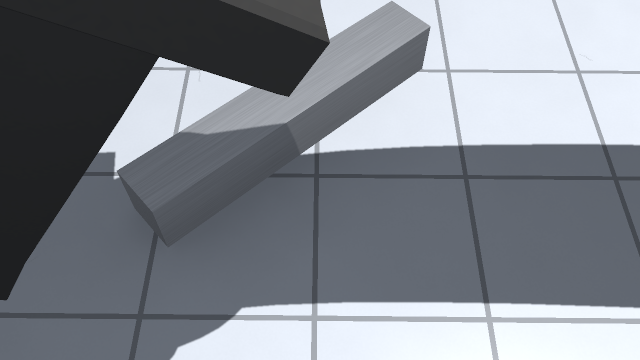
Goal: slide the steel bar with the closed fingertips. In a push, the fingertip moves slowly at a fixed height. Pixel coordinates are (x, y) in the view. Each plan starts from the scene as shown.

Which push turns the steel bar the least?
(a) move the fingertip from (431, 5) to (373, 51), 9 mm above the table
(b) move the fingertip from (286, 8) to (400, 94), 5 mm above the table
(a)

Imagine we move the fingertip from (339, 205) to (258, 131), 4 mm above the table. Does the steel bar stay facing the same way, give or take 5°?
No.

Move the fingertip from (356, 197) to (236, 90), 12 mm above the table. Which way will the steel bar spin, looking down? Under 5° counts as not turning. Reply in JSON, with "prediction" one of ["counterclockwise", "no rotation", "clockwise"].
{"prediction": "clockwise"}

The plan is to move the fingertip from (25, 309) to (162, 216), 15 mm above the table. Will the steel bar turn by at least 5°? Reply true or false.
false

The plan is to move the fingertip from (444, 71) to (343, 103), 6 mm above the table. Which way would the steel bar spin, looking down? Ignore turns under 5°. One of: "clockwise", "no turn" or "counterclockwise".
counterclockwise
